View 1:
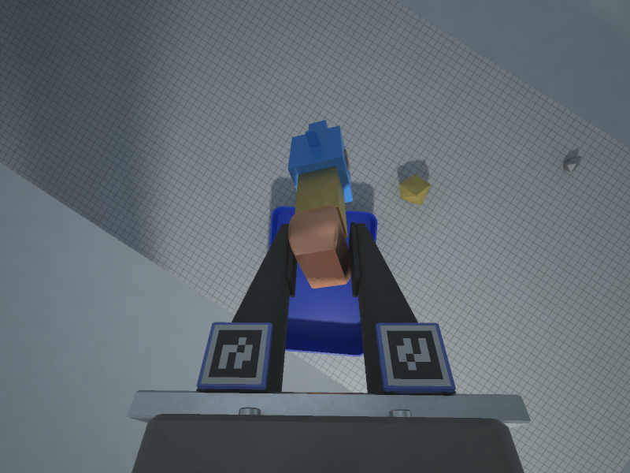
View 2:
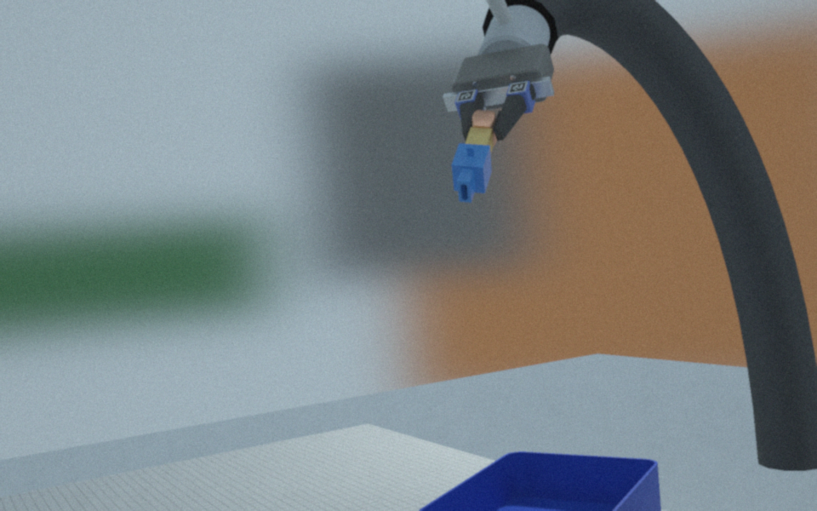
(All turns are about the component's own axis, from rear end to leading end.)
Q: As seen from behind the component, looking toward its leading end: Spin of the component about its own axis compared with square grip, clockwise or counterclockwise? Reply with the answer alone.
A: Counterclockwise
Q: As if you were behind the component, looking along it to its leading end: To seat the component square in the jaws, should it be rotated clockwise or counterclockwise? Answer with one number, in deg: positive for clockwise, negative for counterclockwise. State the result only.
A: 14.1
